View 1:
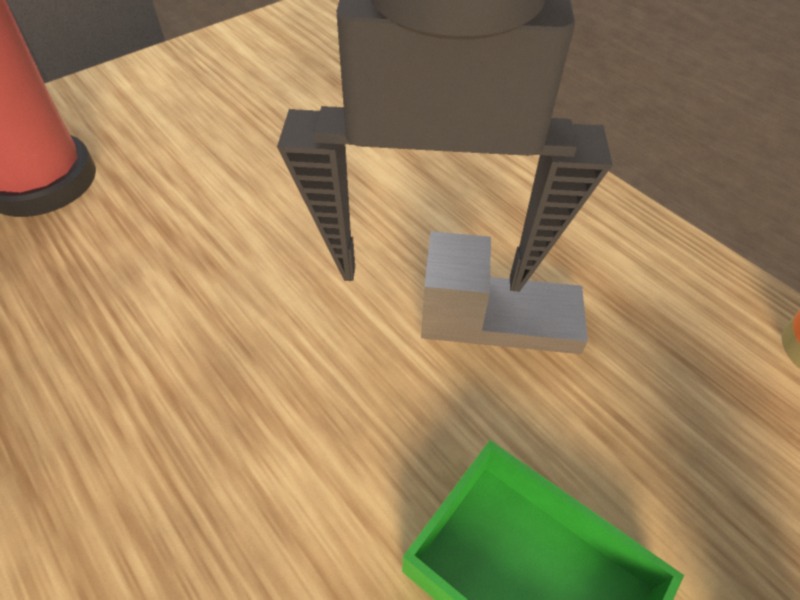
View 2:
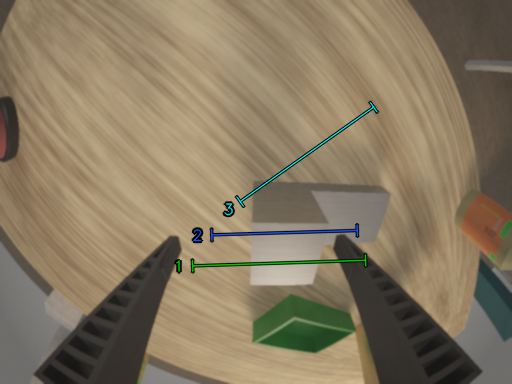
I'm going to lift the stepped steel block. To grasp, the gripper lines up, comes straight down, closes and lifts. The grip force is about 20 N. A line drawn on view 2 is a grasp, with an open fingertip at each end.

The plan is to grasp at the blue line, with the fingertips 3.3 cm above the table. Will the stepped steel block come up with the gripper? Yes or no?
Yes
